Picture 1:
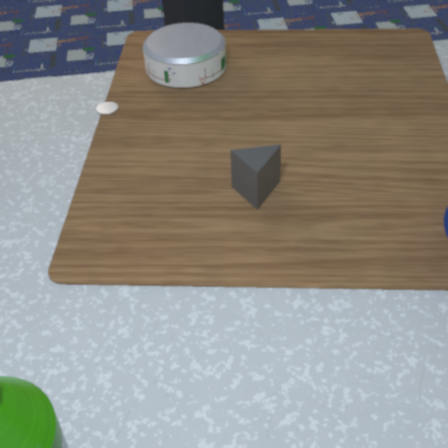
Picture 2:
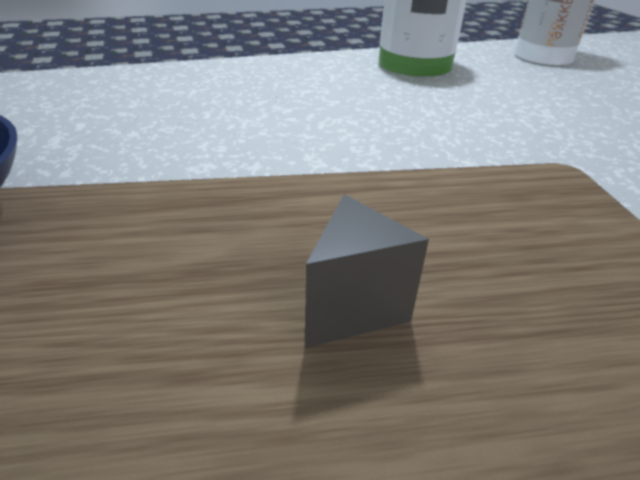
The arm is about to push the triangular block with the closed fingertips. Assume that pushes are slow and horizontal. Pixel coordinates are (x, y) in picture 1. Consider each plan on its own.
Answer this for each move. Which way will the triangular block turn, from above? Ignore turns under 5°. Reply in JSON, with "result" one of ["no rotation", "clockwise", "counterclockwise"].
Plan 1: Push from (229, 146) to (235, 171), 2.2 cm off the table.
{"result": "counterclockwise"}
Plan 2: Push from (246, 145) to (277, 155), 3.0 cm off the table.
{"result": "clockwise"}
